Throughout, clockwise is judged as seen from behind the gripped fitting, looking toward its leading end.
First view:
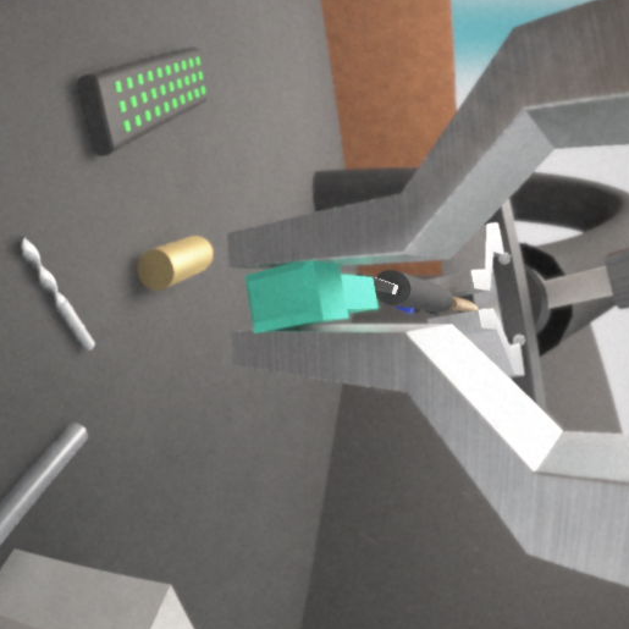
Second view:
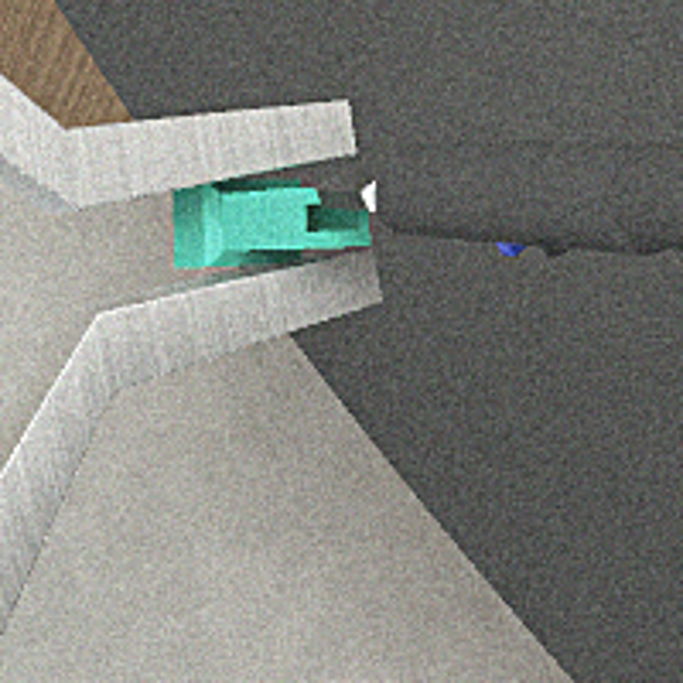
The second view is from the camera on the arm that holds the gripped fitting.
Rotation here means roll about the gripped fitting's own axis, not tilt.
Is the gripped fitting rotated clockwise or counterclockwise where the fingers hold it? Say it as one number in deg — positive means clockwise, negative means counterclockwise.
-30
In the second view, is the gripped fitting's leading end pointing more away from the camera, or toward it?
Away
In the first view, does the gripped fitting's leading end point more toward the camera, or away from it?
Toward
